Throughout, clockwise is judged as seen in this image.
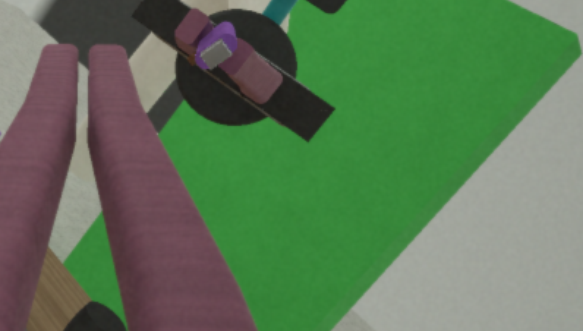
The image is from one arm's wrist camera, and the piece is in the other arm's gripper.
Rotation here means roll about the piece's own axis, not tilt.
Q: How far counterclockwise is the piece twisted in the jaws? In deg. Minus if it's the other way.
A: -18.3

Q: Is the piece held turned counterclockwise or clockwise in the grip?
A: Clockwise
